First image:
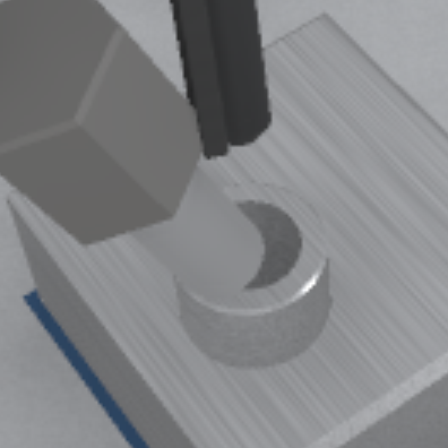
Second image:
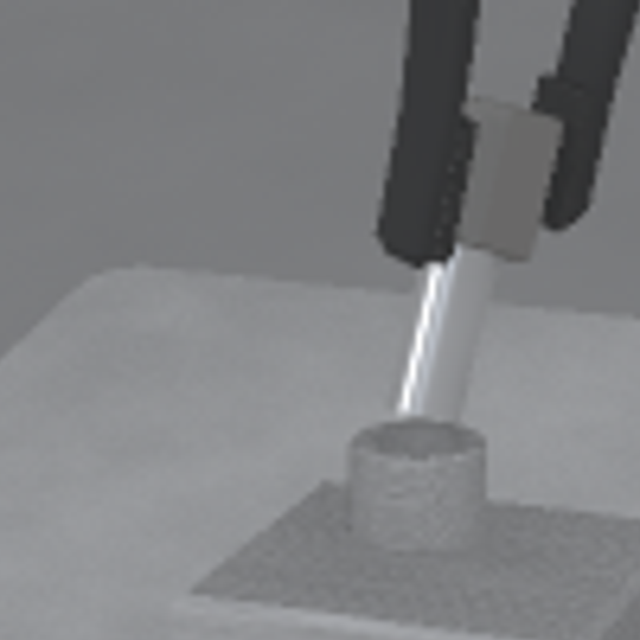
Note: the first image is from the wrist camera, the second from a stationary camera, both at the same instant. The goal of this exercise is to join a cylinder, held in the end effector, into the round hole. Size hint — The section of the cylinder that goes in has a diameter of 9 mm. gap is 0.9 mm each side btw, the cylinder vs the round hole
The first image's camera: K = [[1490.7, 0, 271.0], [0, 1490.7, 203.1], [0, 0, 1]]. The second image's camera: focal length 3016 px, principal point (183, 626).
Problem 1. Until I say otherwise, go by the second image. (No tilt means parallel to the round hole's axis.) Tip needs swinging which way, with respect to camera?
Away from the camera.

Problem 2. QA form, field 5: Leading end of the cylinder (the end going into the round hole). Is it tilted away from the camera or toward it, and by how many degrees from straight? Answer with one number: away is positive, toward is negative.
-17°

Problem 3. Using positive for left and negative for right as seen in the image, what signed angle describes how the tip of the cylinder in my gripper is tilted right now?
13°

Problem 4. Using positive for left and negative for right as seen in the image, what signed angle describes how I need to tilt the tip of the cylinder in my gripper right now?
-13°

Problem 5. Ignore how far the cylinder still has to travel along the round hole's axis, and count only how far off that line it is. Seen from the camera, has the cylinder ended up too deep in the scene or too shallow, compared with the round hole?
Too deep

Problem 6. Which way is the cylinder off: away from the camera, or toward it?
away
